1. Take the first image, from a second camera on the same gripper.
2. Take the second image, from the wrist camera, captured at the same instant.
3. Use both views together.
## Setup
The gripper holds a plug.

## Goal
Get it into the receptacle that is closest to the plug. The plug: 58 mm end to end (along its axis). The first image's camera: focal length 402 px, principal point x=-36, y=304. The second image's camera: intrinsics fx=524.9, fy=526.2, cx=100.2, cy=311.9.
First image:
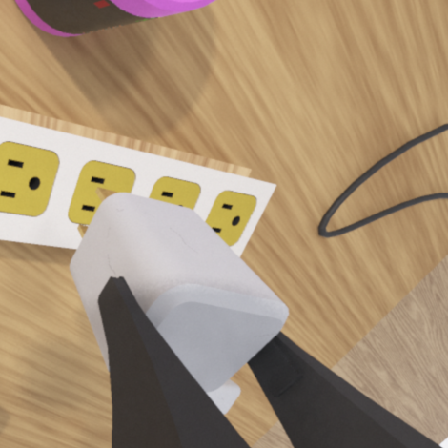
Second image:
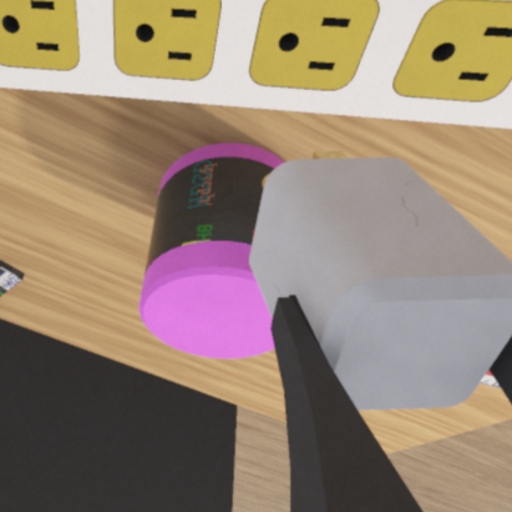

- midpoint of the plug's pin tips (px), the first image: x=111, y=213
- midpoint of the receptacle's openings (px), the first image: x=22, y=181
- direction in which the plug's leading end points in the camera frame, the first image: [-0.03, -0.65, 0.76]
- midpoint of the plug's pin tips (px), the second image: x=297, y=180
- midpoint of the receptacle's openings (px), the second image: x=309, y=43
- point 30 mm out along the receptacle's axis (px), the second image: x=313, y=107
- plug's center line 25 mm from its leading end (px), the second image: x=336, y=239
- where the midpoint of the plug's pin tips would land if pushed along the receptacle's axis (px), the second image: x=293, y=47
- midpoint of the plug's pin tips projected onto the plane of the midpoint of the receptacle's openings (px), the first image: x=31, y=179

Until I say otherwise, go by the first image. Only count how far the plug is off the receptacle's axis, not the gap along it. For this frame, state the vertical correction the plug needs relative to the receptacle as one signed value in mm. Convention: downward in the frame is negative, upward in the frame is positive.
-2.0 mm

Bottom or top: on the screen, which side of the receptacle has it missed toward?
top

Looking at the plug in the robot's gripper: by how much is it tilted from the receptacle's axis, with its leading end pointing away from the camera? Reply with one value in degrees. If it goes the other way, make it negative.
+9

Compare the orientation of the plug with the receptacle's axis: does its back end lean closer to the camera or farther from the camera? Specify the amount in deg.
9 degrees closer

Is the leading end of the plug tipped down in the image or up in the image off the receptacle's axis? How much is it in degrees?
18 degrees up

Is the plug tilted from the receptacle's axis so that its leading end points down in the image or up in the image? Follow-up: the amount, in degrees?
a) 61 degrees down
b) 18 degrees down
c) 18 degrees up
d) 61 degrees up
c

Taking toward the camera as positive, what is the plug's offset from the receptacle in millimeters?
-3.8 mm
